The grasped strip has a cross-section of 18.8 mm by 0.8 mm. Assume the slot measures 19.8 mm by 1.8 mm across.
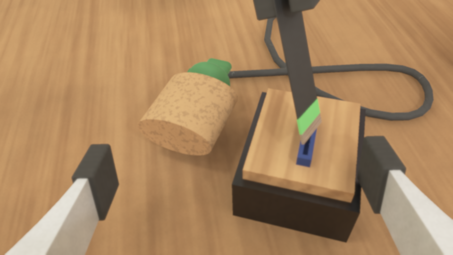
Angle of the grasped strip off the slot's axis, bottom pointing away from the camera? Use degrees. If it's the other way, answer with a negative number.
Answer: -21
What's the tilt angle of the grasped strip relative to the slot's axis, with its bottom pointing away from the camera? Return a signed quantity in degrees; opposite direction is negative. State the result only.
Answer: -21
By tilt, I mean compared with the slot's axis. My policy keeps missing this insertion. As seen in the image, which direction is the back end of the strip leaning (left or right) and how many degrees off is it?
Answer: Left, 20 degrees
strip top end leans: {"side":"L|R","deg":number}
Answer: {"side":"L","deg":20}
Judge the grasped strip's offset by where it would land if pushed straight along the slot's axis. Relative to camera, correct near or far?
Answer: Far
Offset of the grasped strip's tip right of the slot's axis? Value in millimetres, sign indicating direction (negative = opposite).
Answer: 1.1
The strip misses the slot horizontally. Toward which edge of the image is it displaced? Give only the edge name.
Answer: right
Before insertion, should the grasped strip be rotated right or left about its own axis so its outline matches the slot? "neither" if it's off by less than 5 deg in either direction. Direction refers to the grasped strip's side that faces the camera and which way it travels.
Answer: right
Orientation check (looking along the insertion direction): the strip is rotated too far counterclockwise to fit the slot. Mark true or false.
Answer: False
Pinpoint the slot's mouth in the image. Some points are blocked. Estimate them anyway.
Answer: [308, 135]
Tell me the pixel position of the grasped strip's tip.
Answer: [312, 132]
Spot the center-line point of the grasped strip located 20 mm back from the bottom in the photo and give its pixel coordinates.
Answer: [302, 82]
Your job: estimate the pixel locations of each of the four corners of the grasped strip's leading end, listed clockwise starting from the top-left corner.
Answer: [319, 121], [321, 121], [303, 144], [301, 144]
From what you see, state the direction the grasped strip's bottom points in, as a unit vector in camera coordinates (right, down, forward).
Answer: [0.25, 0.90, 0.37]
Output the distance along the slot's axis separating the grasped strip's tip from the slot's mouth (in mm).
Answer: 4.5 mm
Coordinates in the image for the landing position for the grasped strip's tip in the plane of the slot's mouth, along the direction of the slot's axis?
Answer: [310, 140]
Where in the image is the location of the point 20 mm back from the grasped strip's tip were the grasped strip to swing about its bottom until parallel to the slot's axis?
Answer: [320, 93]
